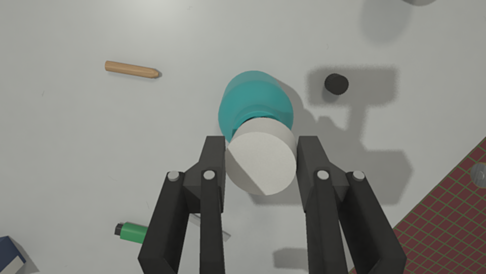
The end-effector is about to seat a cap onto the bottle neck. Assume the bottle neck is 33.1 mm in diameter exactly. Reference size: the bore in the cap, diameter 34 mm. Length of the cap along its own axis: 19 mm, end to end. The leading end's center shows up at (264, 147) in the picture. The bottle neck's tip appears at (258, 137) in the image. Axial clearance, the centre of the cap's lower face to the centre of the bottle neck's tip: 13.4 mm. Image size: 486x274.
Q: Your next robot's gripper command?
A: Tilt the cap's rear end 12° right, pivoting on its leading end. Move the cap 2.1 mm left and 1.6 mm closer to the camera. Then slide it straight on.
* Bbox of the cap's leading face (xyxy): [232, 117, 296, 175]
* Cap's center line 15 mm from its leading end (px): (260, 161)
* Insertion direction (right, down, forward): [0.00, -0.36, 0.93]
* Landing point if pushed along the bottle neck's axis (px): (262, 138)
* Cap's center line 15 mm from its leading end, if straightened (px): (266, 159)
